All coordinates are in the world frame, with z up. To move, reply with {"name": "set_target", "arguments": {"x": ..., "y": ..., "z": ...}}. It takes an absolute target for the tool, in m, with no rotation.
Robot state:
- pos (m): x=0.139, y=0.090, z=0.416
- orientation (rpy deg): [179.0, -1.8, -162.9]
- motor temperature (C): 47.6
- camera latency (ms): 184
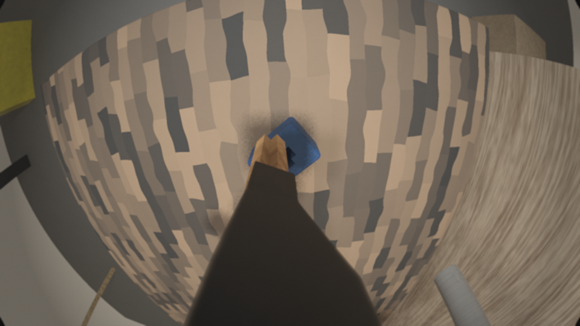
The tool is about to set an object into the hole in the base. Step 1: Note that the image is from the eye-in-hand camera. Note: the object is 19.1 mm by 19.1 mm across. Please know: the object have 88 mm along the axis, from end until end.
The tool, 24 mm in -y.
{"name": "set_target", "arguments": {"x": 0.139, "y": 0.066, "z": 0.416}}
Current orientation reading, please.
[179.0, -1.8, -162.9]
